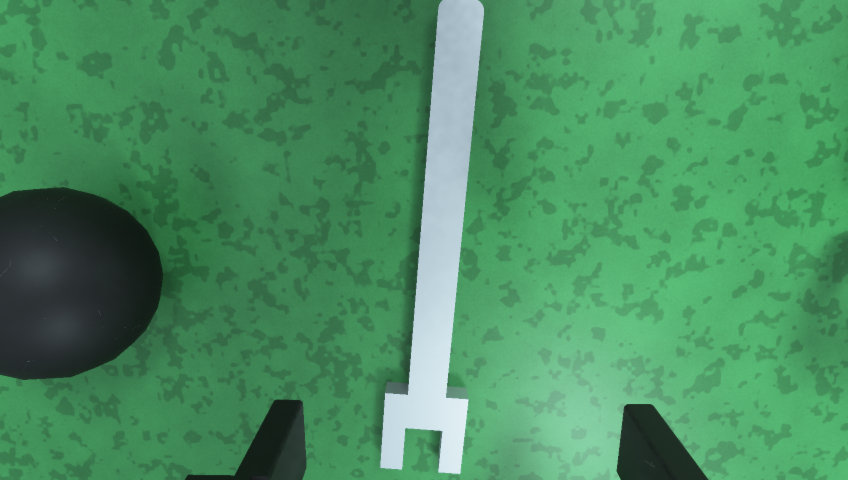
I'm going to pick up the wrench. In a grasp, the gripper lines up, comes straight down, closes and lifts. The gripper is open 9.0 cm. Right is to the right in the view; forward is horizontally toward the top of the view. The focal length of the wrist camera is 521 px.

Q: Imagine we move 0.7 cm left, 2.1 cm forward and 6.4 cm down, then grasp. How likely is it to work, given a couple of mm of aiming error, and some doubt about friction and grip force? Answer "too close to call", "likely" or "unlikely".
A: too close to call
